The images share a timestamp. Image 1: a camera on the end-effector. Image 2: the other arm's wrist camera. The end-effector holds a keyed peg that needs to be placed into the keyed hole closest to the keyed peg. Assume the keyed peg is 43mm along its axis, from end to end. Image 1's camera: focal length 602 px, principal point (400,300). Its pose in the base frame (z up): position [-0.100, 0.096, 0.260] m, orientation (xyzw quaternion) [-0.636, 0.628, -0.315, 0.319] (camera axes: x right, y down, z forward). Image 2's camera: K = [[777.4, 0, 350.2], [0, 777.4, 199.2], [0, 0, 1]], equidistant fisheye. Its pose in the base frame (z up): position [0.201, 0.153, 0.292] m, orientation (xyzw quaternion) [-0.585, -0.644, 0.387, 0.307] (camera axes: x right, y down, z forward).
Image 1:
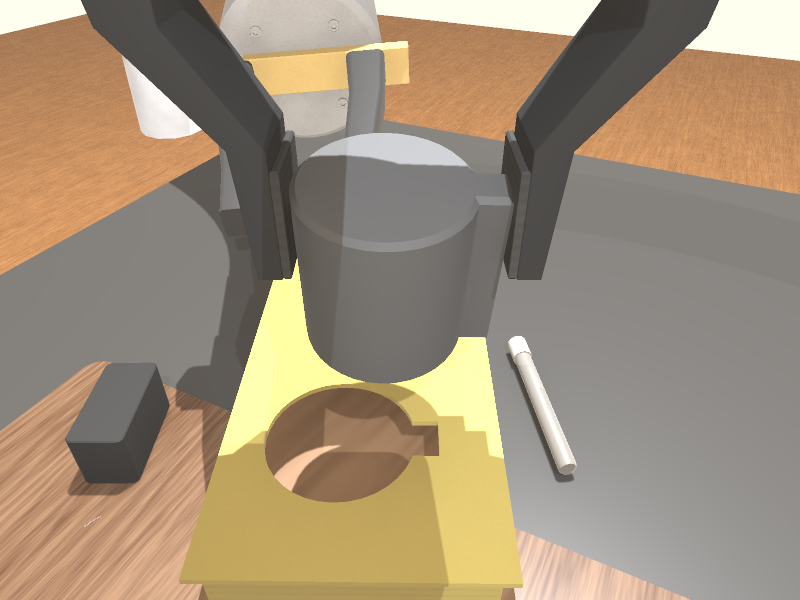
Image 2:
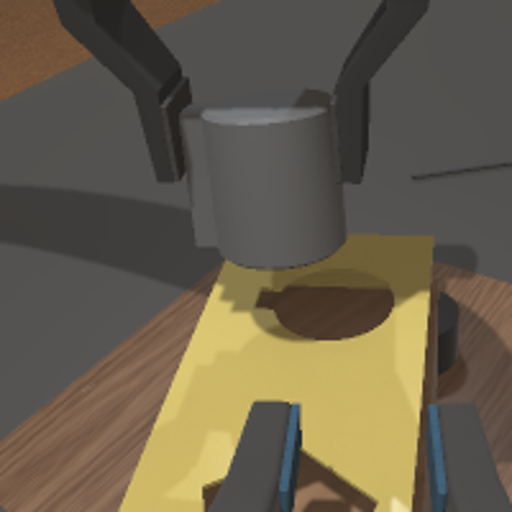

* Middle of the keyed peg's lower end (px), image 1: (383,323)
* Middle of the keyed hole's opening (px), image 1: (340,437)
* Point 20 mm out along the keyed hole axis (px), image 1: (335,383)
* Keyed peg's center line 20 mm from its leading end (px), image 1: (384,265)
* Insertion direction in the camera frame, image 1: [0.00, 0.80, 0.60]
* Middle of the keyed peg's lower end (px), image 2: (282,244)
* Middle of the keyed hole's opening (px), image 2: (334,300)
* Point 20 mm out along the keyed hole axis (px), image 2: (329,250)
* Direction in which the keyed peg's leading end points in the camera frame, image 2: [0.06, 0.94, 0.35]
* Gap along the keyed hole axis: 29.7 mm
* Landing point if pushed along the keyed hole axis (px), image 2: (292,321)
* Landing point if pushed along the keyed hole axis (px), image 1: (385,406)
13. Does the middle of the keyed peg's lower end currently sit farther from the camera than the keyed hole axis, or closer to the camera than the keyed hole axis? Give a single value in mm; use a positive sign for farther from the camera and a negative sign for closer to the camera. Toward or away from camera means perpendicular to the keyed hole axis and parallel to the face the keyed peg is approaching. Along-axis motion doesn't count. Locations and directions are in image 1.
10.1
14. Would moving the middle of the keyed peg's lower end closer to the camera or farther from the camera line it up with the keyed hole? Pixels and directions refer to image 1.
Closer
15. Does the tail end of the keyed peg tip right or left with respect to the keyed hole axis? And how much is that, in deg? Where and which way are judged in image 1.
1 deg right
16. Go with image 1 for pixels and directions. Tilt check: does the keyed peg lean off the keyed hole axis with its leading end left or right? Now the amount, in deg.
1 deg left
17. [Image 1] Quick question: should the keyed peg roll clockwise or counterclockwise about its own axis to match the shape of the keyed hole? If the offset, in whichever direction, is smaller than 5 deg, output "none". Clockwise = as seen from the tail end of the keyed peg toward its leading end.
none
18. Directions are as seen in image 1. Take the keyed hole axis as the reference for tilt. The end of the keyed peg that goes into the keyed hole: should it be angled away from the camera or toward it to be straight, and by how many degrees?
Toward the camera, 11°
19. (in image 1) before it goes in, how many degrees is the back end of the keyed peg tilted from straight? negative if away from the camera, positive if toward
+11°
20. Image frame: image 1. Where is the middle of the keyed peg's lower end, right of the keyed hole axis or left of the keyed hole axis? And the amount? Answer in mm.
12.6 mm right
